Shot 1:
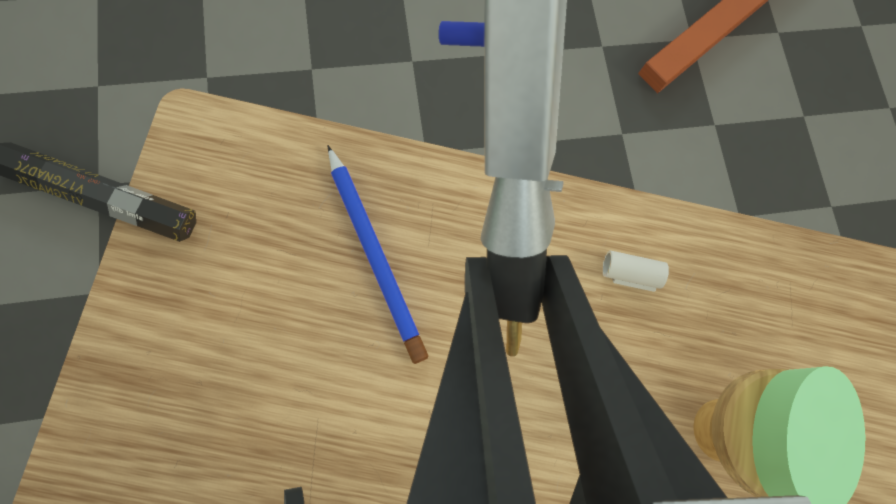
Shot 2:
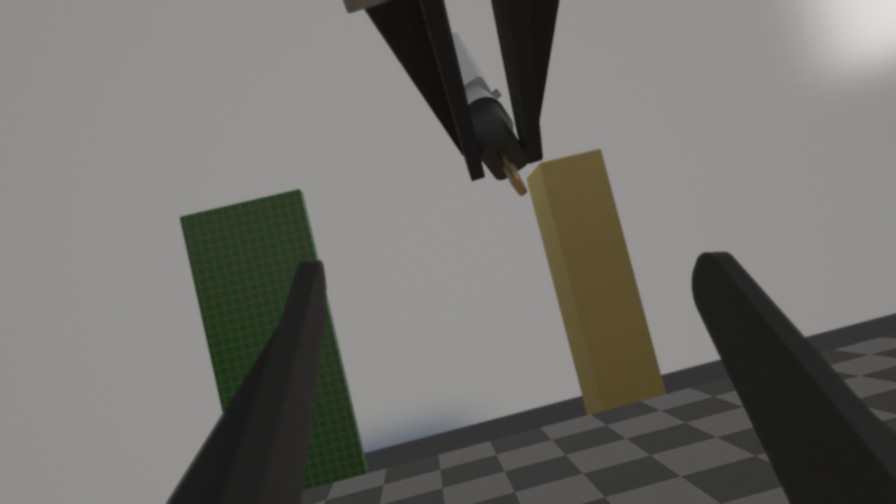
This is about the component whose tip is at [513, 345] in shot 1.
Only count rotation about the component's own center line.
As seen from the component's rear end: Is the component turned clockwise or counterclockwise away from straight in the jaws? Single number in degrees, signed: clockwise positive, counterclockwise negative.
19

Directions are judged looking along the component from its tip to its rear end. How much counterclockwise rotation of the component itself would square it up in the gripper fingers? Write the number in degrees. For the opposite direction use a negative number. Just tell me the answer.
-19

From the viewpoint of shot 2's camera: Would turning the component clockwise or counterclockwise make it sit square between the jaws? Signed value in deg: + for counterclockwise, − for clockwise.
-19
